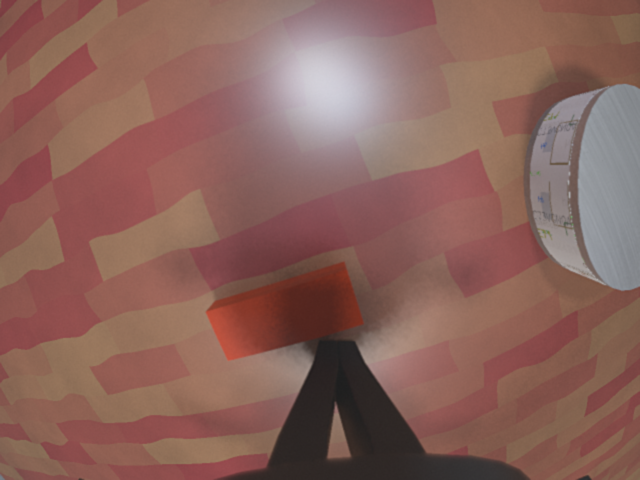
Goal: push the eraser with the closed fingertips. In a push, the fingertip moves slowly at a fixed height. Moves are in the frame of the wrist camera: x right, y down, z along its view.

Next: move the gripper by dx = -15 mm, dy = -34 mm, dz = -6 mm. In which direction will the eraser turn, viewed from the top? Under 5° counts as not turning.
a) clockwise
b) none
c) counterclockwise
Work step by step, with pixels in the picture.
The push goes from [335, 362] to [297, 283].
In the picture, it goes mostly up.
The center of mass is at [284, 313].
The push's line passes right of the center of mass.
Pushing up, right of the center of mass, turns it counterclockwise.
Answer: c
